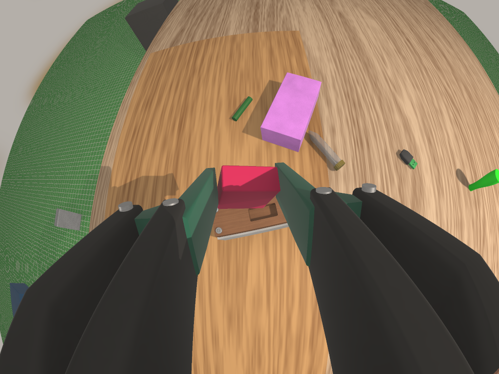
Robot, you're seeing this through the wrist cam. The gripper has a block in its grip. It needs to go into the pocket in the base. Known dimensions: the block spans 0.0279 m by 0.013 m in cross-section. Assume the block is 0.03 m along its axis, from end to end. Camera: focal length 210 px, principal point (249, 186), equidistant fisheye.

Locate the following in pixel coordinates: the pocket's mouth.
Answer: (262, 212)
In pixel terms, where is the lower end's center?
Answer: (240, 198)
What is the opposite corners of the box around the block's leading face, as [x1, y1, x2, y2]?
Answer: [217, 188, 262, 208]
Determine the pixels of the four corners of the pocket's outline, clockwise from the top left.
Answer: (247, 208), (275, 202), (278, 215), (250, 221)
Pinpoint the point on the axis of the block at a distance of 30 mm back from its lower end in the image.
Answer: (251, 178)
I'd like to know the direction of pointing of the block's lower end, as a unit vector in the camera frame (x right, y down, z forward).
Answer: [-0.22, 0.36, 0.91]
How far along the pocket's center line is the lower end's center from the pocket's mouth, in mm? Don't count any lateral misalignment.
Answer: Hard to tell when looking along the axis: roughly 85 to 108 mm. A side view would settle it.
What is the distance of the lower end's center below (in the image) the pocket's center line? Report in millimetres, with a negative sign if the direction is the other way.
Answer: 5.2
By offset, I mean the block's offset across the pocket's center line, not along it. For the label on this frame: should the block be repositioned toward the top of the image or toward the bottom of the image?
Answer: Top
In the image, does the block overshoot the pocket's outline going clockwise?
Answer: Yes.
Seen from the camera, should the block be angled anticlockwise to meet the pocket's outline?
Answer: Yes
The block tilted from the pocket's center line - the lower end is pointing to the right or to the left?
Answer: left
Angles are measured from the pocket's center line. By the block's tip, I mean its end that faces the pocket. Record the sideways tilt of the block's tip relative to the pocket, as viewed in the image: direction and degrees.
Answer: Left, 20°
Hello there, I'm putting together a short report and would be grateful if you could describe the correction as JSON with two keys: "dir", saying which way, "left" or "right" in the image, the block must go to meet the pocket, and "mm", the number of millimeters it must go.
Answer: {"dir": "right", "mm": 7.4}
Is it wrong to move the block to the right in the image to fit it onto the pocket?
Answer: No
